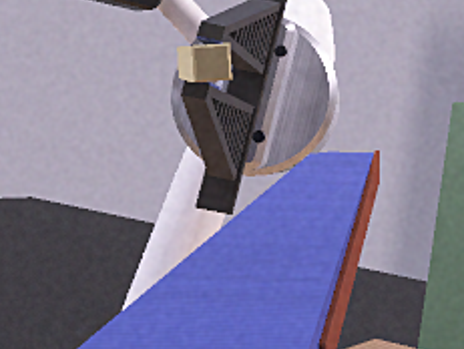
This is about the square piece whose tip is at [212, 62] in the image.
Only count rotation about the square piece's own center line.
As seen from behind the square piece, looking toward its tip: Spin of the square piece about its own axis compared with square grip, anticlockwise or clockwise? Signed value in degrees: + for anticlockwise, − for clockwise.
-18
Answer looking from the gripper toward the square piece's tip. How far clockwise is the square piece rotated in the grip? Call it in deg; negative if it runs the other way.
18
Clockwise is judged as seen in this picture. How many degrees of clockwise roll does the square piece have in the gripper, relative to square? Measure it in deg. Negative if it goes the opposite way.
-18
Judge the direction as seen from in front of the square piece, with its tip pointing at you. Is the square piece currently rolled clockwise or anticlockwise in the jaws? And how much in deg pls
Anticlockwise, 18 degrees
